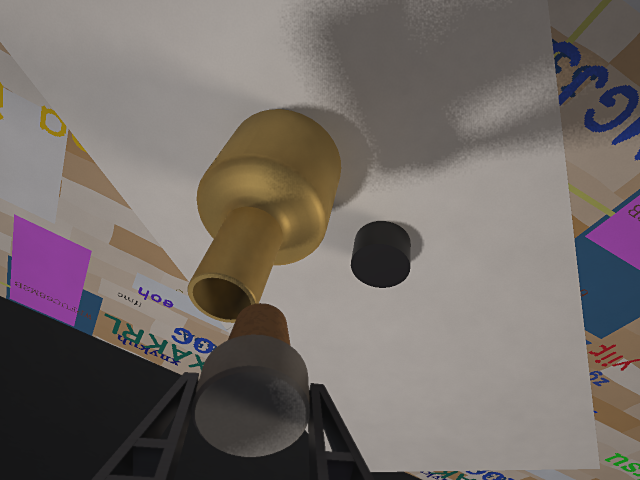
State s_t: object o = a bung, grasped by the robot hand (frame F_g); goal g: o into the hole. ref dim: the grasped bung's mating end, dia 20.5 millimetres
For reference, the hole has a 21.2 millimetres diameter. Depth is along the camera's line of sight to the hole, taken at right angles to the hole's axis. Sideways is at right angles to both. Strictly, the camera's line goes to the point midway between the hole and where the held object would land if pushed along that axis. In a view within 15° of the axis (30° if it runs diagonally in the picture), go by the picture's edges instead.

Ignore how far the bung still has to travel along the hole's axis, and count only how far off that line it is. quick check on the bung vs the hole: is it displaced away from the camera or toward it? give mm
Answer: toward the camera, 8.4 mm
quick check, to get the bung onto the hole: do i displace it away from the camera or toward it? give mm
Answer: away from the camera, 8.4 mm
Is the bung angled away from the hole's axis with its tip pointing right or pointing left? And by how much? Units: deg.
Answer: left, 5.8°
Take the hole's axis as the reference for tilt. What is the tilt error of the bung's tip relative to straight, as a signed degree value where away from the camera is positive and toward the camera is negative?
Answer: +20.5°
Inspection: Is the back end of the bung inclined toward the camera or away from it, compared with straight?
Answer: The back end is inclined 20.5° toward the camera.
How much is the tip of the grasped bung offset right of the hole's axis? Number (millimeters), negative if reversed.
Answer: +15.6
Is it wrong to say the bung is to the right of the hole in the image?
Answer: No
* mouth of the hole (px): (221,299)
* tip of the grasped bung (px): (261,325)
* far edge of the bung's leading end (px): (253,345)
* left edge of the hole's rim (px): (193,288)
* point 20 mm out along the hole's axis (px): (200,345)
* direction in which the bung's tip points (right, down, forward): [-0.06, -0.38, 0.92]
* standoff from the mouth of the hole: 10.7 mm
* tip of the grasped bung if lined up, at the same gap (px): (210,322)
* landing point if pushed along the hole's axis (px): (269,301)
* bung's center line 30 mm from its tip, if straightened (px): (231,410)
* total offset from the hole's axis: 17.7 mm
